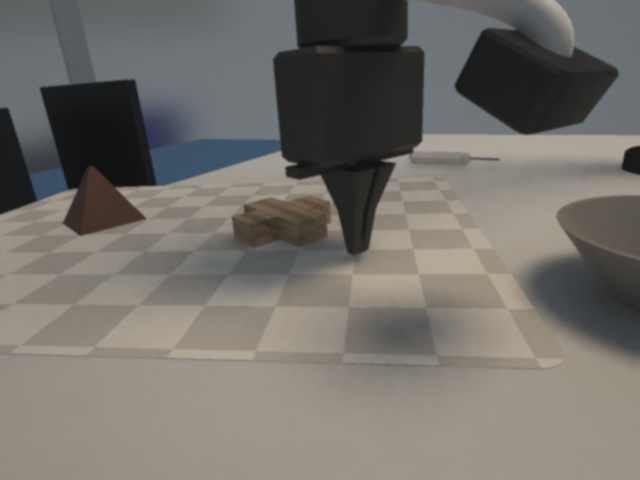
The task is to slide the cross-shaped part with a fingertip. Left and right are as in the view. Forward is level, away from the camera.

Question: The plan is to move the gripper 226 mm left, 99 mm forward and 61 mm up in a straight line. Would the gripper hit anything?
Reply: No.
